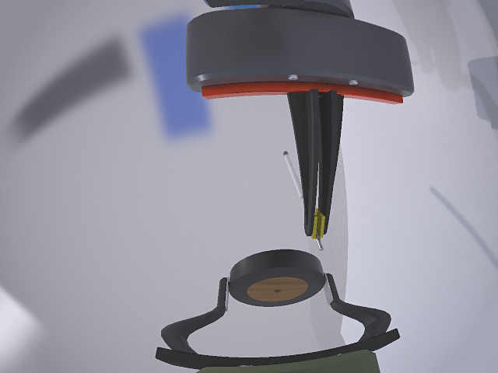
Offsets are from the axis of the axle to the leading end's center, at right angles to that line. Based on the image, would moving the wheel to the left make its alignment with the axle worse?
Yes
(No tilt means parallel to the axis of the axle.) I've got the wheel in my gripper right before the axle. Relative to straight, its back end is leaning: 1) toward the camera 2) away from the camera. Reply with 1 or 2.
2
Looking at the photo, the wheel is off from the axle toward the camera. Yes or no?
No
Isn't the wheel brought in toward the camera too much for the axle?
No
